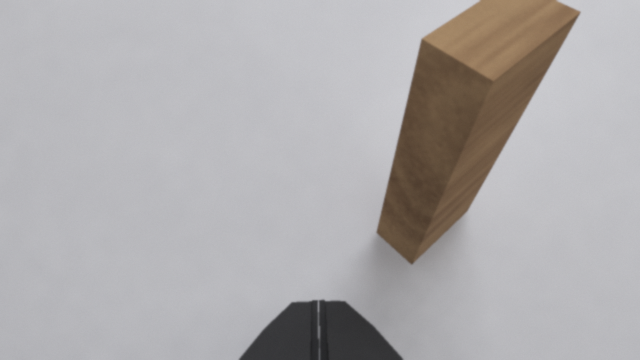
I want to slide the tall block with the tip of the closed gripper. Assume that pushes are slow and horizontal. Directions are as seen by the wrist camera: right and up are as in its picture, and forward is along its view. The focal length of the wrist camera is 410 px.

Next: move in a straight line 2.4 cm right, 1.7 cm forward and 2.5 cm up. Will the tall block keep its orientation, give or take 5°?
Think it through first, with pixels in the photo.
The push goes from [318, 308] to [393, 215].
In the photo, it goes mostly up.
The center of mass is at [451, 151]. Projected to the push's height, it's at [427, 209].
The push's line passes left of the center of mass.
Pushing up, left of the center of mass, turns it clockwise.
Answer: No.

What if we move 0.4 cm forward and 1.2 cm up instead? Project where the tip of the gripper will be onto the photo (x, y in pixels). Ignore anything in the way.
[318, 262]

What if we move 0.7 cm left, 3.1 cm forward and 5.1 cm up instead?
[298, 137]
